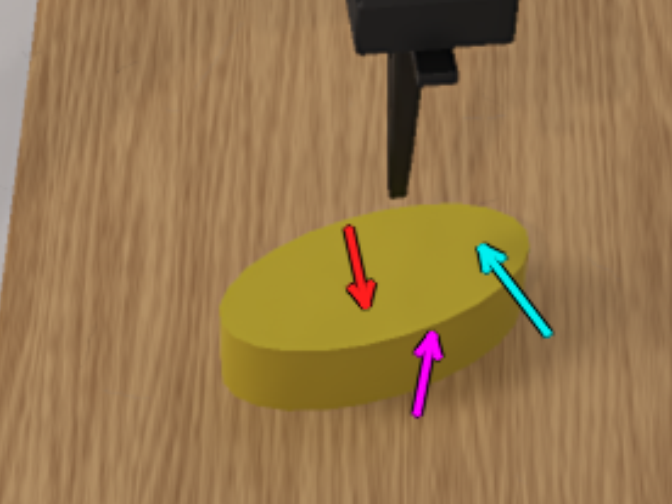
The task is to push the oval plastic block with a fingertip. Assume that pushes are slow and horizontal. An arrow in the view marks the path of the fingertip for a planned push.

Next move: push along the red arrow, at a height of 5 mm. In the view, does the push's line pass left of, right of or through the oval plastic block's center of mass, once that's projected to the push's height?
Through it

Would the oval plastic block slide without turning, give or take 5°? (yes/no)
yes
